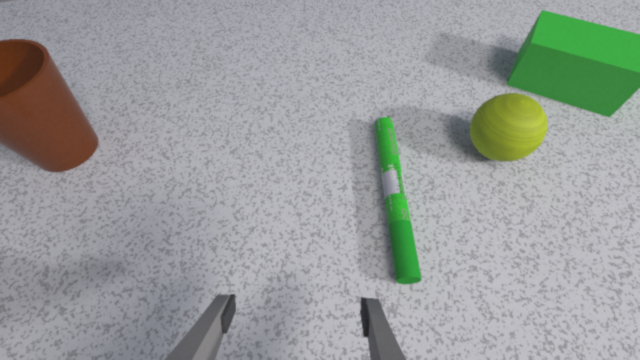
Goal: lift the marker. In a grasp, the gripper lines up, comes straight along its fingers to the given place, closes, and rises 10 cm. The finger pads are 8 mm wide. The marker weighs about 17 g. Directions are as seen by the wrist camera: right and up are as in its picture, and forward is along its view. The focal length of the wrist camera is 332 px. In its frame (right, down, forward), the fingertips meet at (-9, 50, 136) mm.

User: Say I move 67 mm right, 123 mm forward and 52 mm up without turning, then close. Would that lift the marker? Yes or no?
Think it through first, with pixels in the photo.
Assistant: Open fingertips: (361, 177) and (427, 179)
Their height above the table: 9 mm
Way in: clear.
The fingers overlap it by 16 mm from their tips.
Width at the pads: 15 mm
Once gripped, the pads press on it head-on.
Weight: about 17 g
Center of mass: (394, 189)
The pads can hold that.
Answer: Yes
